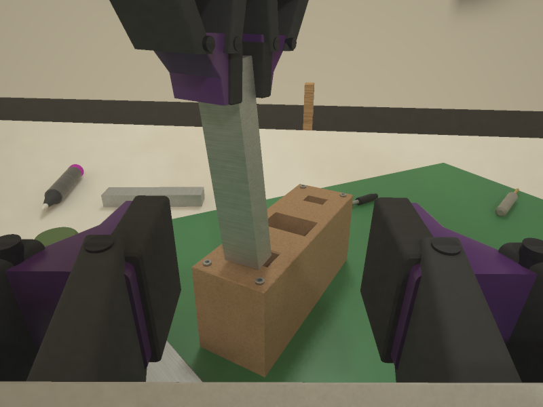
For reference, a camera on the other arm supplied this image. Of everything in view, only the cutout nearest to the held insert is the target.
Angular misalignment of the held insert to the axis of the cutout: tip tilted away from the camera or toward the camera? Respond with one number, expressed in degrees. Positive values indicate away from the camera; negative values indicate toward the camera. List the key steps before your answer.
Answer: Tip at [248, 257]
50 mm back along its center line: [235, 165]
If it were straight, that would be at [245, 162]
The difference has a component of 1.8 px toward the camera
At about 0.76 px/mm, that's 1.8 / 0.76 = 2.4 mm
Its tail end leans asin(2.4 / 50) = 3° that way, so its tip points away from the camera
Final answer: 3

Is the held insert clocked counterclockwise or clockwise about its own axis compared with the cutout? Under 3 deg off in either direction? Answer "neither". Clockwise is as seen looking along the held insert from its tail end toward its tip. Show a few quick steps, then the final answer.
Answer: Across its tip, its midline runs from [232, 253] to [265, 262]
Matched to the cutout, that would run from [232, 253] to [265, 262]
So it's rolled about 0°
Final answer: neither

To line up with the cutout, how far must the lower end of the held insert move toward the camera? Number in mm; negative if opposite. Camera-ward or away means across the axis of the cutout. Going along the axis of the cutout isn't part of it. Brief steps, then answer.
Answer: Tip at [248, 257], cutout at [255, 254]
Gap along the axis ≈ 2.7 mm
Pushed straight in, it lands at [248, 262]
Its miss has a component of 7.8 px toward the camera
Scale that way ≈ 1.09 px/mm
Offset = 7.8 / 1.09 = 7.2 mm
Final answer: -7.2

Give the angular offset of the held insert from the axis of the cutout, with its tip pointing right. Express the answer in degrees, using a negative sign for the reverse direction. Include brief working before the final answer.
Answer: Tip at [248, 257]
50 mm back along its center line: [235, 165]
If it were straight, that would be at [245, 162]
The difference has a component of 9.5 px left
At about 2.27 px/mm, that's 9.5 / 2.27 = 4.2 mm
Its tail end leans asin(4.2 / 50) = 5° that way, so its tip points right
Final answer: 5
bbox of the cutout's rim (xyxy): [232, 243, 279, 266]
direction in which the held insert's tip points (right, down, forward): [0.08, 0.88, 0.47]
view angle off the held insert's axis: 54 deg
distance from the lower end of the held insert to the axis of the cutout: 8.2 mm
